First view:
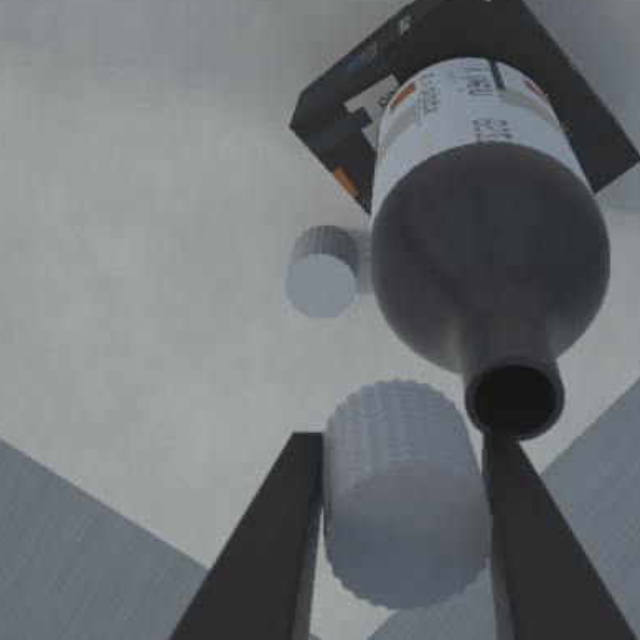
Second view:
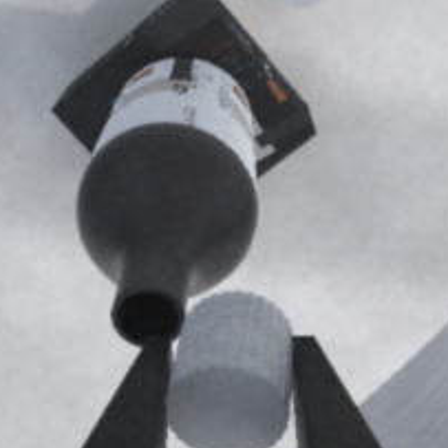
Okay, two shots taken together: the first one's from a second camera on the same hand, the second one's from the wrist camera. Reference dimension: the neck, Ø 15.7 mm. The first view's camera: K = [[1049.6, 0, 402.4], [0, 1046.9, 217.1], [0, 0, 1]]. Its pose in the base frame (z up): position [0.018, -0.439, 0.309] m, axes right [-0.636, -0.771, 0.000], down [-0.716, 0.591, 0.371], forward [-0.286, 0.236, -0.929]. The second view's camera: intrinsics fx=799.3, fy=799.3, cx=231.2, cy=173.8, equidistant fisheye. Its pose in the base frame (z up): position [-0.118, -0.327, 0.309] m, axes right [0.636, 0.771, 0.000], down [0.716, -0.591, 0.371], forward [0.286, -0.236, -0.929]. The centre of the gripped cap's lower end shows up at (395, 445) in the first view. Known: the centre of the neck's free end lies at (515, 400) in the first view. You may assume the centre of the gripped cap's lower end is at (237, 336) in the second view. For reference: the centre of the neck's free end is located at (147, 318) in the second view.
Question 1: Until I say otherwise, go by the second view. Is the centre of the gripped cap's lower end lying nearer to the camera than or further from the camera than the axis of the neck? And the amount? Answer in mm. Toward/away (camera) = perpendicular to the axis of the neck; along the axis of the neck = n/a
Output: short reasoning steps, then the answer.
The second view: leading end at (237, 336), neck at (147, 318)
The first view: leading end at (395, 445), neck at (515, 400)
Let g be the gap along the axis, d the offset away from the second view's camera, and s the offset to the right in the second view
s ≈ 18.3 mm
In the second view it looks 0.5 mm out along the axis: 0.54 g + 0.84 d - 0.09 s = 0.5
In the first view it looks 3.4 mm out along the axis: 0.53 g - 0.81 d - 0.24 s = 3.4
Solving: g = 9.4 mm, d = -3.5 mm
Final answer: nearer, 3.5 mm
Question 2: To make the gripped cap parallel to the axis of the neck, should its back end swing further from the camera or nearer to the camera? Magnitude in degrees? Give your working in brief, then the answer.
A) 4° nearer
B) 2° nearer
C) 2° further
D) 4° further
Leading end at (237, 336)
20 mm back along its center line: (227, 403)
If it were straight, that would be at (238, 398)
The difference has a component of 6.0 px further from the camera
At about 4.46 px/mm, that's 6.0 / 4.46 = 1.3 mm
Its back end leans asin(1.3 / 20) = 4° that way, so its leading end points nearer to the camera
Final answer: A
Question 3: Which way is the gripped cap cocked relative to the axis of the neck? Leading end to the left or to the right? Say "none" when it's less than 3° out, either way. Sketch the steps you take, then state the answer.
Leading end at (237, 336)
20 mm back along its center line: (227, 403)
If it were straight, that would be at (238, 398)
The difference has a component of 9.9 px to the left
At about 5.71 px/mm, that's 9.9 / 5.71 = 1.7 mm
Its back end leans asin(1.7 / 20) = 5° that way, so its leading end points to the right
Final answer: right
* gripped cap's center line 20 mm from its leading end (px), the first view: (408, 525)
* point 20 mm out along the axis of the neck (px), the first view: (529, 478)
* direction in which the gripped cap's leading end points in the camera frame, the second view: [0.09, -0.42, 0.90]
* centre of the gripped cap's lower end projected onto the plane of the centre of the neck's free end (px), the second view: (237, 311)
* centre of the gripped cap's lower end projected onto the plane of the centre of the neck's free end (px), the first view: (395, 410)
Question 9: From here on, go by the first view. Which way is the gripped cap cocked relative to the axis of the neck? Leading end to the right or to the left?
left
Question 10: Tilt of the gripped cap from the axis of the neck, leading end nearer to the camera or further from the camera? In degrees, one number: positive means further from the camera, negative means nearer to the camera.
+3
